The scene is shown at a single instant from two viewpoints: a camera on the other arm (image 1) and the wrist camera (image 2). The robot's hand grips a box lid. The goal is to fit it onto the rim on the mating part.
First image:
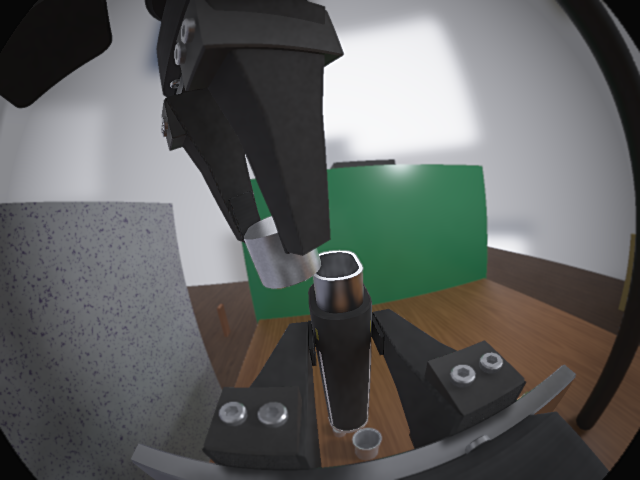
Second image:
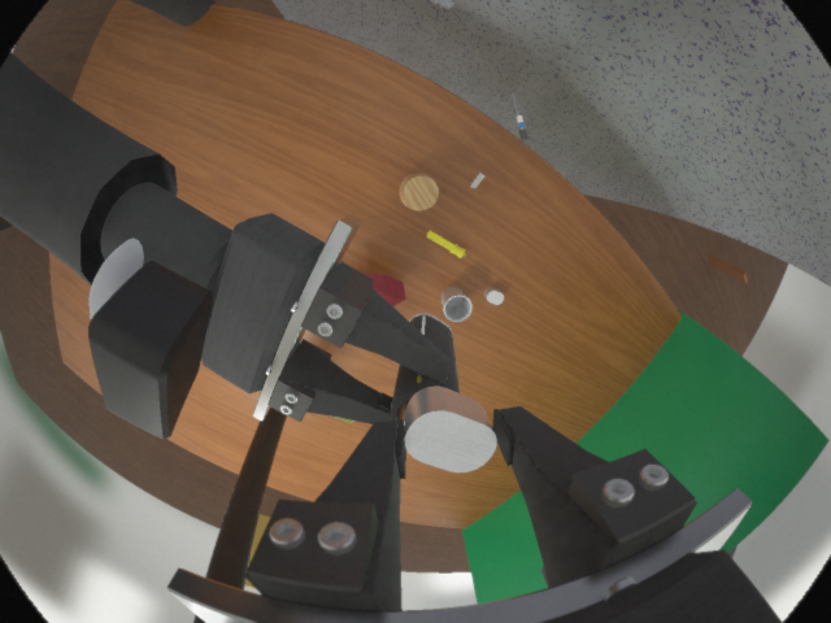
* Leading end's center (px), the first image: (290, 266)
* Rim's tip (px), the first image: (335, 263)
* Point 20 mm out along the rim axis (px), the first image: (330, 209)
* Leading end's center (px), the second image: (446, 416)
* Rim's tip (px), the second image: (426, 440)
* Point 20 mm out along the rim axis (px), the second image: (424, 480)
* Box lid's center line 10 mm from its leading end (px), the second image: (449, 432)
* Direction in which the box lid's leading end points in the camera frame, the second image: [-0.02, -0.21, 0.98]
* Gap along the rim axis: 1.9 mm
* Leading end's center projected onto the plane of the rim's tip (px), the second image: (445, 413)
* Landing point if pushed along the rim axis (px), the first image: (291, 271)
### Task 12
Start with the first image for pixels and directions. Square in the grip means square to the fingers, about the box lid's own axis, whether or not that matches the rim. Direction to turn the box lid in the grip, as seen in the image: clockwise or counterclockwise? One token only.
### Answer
counterclockwise
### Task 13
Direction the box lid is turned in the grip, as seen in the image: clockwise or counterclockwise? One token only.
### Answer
clockwise
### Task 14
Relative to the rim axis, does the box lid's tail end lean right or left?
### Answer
Left
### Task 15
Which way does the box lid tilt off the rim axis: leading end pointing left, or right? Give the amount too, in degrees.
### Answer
10° right
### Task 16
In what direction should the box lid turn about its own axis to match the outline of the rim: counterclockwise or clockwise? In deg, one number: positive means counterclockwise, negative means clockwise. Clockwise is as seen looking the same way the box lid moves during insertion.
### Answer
-6
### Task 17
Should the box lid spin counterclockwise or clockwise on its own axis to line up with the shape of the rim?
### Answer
Clockwise
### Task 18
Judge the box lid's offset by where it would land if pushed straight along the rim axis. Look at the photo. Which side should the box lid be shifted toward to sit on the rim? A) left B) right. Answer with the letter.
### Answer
B
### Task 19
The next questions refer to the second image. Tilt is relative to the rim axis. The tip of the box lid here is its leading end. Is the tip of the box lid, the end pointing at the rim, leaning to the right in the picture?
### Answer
No
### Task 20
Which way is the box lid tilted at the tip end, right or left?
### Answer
Left
